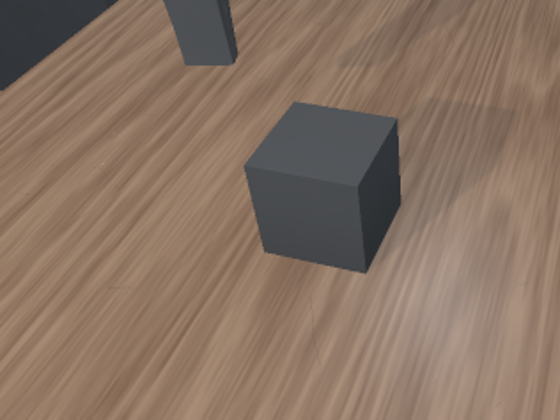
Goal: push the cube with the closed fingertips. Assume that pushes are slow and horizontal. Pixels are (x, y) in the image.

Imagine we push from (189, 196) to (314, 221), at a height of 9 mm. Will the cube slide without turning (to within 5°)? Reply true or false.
false
